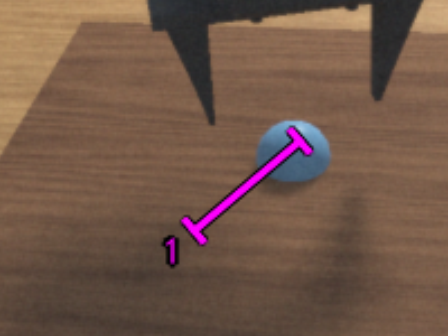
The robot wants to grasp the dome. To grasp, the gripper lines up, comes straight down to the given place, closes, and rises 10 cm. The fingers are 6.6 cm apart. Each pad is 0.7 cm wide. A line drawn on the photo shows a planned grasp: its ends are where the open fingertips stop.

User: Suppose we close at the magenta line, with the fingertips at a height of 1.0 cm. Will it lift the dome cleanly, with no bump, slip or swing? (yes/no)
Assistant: no
